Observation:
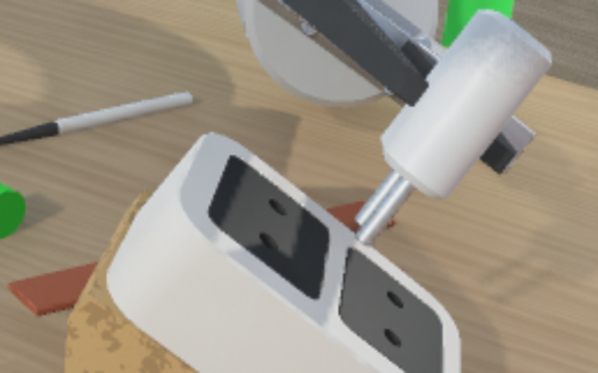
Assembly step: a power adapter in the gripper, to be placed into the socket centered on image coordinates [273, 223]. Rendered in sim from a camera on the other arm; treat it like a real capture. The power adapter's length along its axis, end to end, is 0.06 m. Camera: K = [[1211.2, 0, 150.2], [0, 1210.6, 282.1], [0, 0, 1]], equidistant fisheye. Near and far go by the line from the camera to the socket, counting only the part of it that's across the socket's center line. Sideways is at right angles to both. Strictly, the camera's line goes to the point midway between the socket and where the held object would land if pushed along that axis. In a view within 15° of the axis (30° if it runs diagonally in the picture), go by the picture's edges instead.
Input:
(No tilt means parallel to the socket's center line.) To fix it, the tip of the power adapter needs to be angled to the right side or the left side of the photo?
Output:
It needs to be angled to the left side.
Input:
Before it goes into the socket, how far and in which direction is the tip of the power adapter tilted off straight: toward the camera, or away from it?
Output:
12° toward the camera
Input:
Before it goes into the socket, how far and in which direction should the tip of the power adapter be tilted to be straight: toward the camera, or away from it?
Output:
12° away from the camera
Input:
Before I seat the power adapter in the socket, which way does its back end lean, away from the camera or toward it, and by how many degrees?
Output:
Away from the camera, by 12 degrees.
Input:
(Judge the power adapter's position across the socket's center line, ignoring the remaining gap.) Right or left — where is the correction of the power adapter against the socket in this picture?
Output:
Left
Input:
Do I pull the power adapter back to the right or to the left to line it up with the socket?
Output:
left
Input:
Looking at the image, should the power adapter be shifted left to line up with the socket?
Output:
Yes
